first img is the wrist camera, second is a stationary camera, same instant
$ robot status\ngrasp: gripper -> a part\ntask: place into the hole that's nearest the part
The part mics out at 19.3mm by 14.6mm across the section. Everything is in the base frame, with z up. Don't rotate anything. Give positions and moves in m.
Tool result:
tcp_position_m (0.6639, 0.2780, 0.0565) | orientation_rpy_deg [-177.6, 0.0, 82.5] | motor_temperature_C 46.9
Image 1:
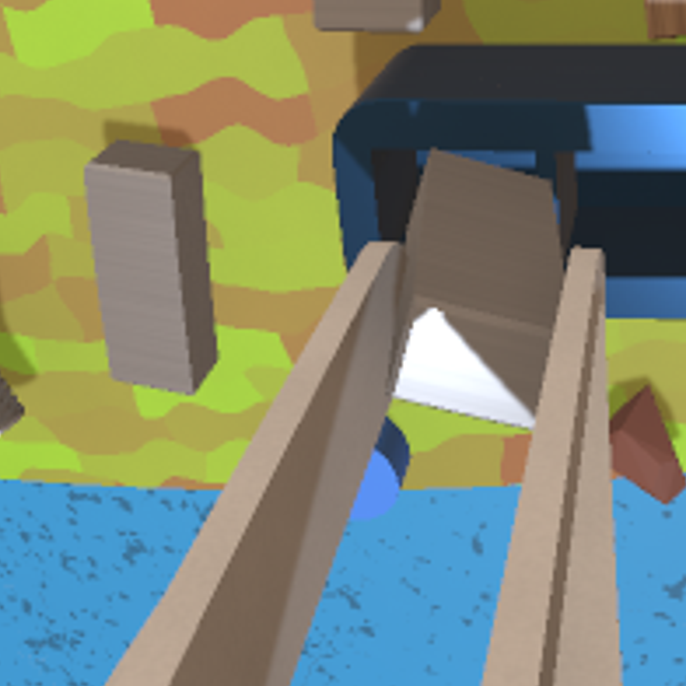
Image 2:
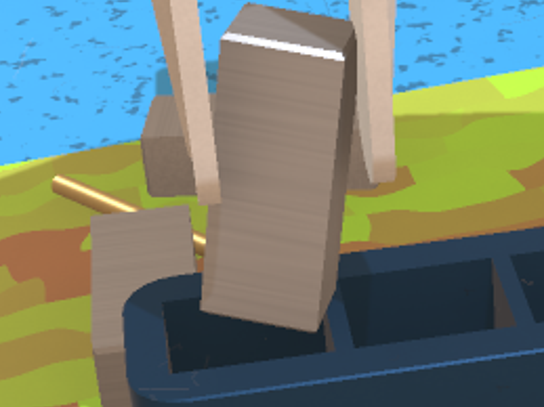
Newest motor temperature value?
46.9 C
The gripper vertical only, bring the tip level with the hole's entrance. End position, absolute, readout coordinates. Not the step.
(0.6639, 0.2780, 0.0545)
